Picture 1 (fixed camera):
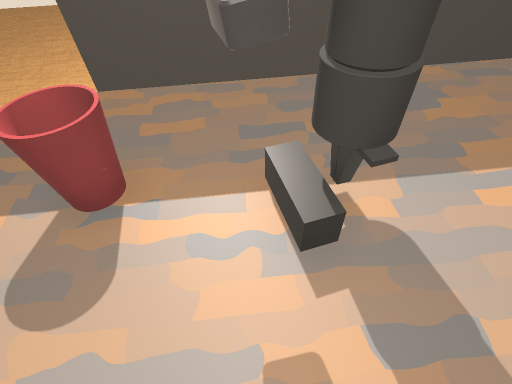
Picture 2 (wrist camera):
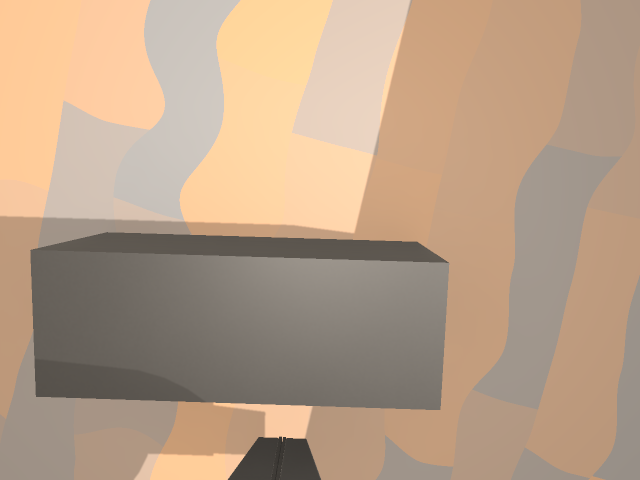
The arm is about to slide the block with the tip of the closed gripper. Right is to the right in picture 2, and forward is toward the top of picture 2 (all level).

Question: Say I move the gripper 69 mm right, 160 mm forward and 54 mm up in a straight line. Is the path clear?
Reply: No
